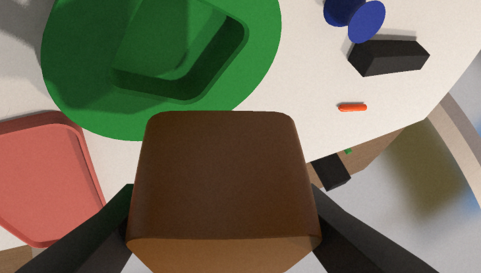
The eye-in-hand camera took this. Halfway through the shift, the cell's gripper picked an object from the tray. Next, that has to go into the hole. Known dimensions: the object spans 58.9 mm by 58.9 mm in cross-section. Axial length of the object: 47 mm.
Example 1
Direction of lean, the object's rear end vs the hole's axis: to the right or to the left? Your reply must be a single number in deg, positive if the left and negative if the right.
+17
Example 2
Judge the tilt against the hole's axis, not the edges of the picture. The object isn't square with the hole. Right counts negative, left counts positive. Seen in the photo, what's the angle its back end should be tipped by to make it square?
-17°
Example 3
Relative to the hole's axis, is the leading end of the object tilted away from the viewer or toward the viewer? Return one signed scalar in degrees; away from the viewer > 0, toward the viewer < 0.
+12
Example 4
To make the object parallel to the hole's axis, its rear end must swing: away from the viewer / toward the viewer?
away
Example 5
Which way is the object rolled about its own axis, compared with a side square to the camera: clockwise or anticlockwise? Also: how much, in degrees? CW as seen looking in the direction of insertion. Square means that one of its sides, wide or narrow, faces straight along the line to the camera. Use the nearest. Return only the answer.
clockwise, 3°
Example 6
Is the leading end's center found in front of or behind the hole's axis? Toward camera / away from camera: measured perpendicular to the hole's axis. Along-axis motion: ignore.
behind
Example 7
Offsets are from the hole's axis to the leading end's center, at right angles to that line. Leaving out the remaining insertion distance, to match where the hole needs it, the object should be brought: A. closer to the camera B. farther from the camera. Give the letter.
A
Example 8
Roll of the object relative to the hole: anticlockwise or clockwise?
anticlockwise
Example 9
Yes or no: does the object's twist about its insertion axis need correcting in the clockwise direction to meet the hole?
Yes
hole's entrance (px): (178, 55)
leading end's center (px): (219, 158)
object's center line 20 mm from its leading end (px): (220, 198)
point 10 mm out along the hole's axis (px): (183, 66)
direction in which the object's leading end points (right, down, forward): [0.00, -0.81, 0.59]
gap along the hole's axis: 54 mm
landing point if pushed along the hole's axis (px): (186, 80)
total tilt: 21°
